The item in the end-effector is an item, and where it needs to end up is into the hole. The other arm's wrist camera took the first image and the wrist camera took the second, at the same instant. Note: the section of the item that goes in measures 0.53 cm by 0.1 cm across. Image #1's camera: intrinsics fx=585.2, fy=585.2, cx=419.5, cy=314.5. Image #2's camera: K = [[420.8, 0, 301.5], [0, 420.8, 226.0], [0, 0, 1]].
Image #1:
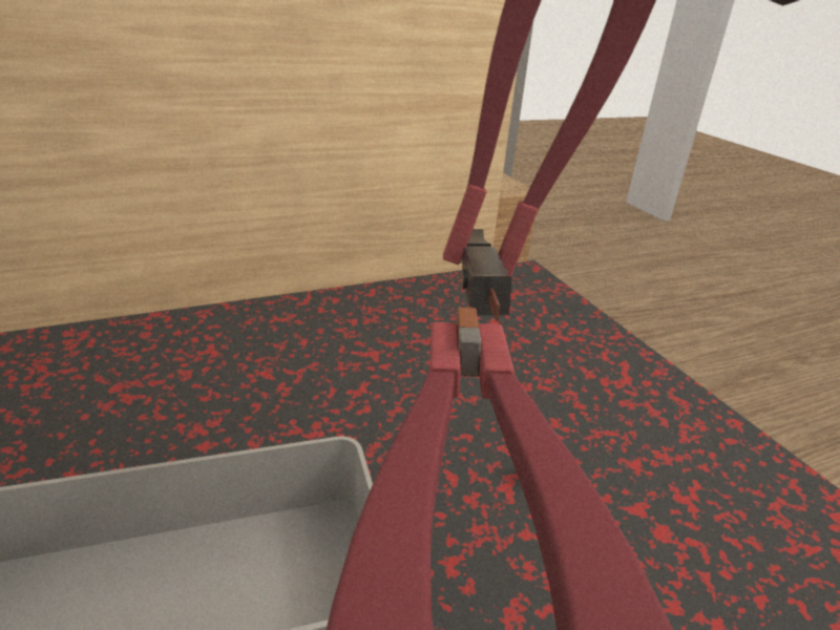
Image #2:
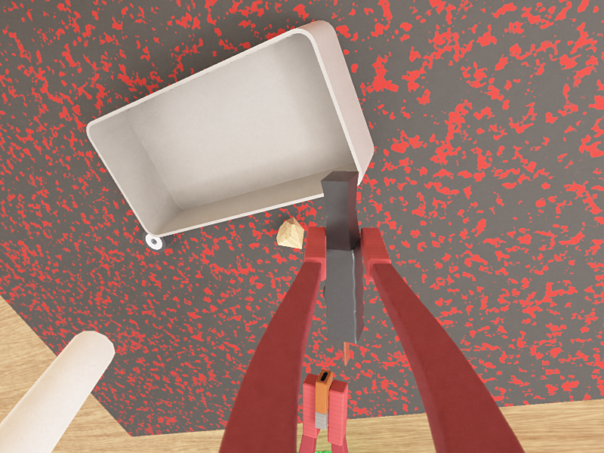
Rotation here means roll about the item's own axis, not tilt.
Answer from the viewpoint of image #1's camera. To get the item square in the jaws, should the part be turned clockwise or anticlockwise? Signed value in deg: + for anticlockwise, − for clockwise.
-18
